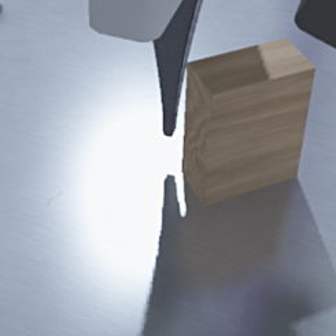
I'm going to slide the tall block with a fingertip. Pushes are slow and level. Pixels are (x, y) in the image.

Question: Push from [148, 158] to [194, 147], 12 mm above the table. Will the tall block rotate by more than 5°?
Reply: Yes
